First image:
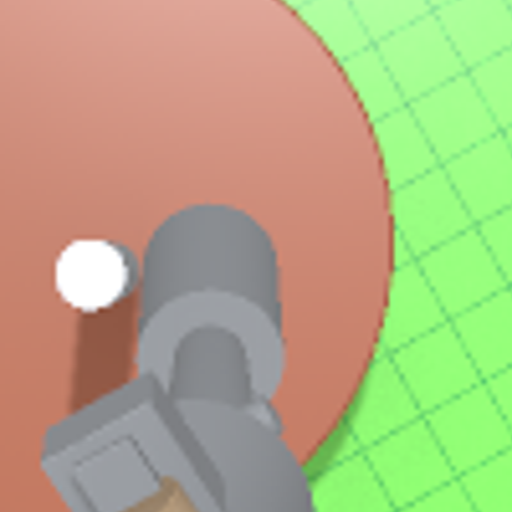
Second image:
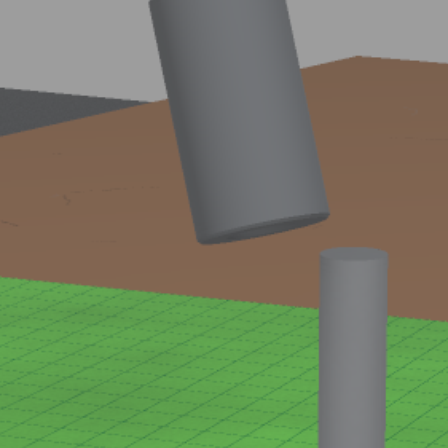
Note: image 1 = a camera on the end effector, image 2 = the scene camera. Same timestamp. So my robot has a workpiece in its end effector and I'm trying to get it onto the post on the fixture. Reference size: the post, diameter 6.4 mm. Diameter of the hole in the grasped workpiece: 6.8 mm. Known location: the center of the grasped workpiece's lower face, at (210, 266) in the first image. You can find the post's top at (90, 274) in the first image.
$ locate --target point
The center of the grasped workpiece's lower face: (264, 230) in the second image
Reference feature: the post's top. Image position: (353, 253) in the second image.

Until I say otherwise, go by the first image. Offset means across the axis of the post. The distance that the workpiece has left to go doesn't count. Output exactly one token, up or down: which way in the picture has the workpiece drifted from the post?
up

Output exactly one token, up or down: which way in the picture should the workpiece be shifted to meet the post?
down

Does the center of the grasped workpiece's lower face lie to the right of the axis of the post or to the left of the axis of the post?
Right

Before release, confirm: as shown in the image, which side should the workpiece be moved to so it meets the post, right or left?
Left

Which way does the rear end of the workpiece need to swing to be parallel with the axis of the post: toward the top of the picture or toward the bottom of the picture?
Up

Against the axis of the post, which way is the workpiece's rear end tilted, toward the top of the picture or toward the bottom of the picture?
Down
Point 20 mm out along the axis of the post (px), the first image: (80, 275)
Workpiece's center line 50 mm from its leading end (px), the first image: (210, 503)
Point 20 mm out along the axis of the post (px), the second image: (356, 41)
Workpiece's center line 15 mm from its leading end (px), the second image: (231, 69)
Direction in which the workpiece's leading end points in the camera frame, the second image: [0.21, 0.98, -0.06]
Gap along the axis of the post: 3.6 mm
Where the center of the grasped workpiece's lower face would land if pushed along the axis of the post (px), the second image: (264, 269)
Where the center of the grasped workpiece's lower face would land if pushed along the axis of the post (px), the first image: (210, 266)

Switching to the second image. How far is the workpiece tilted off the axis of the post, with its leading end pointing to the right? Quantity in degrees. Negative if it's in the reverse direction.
12.1

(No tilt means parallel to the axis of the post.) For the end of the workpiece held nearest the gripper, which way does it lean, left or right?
left
